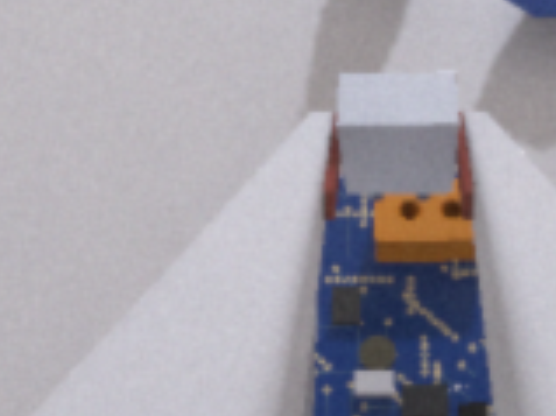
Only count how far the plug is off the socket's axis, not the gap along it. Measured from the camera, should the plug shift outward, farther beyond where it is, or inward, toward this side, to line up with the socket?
Outward

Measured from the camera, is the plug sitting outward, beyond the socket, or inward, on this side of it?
Inward

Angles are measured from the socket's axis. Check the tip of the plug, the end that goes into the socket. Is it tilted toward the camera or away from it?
Away from it

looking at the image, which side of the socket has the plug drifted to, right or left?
left
